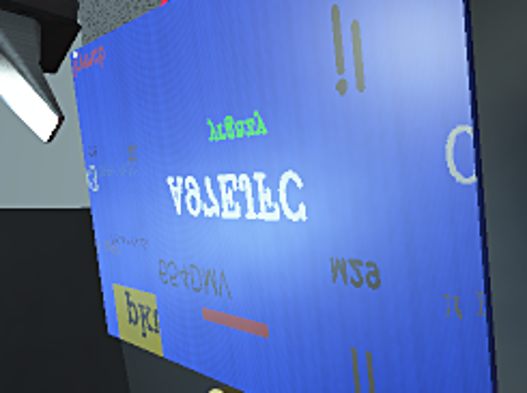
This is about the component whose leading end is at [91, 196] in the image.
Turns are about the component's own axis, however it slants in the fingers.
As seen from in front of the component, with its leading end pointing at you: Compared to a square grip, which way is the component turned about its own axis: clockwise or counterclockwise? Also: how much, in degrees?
clockwise, 8 deg
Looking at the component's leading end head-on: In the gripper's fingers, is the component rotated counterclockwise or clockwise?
clockwise
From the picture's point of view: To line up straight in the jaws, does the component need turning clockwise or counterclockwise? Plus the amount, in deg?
clockwise, 8 deg
